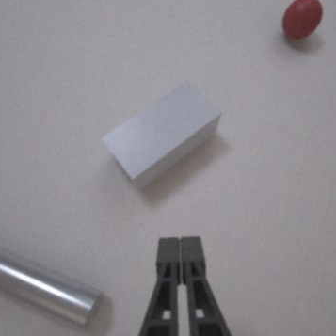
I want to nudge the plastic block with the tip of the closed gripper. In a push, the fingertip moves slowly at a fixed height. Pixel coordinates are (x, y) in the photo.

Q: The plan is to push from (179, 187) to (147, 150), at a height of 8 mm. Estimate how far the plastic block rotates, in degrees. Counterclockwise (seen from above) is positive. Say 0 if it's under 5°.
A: -29
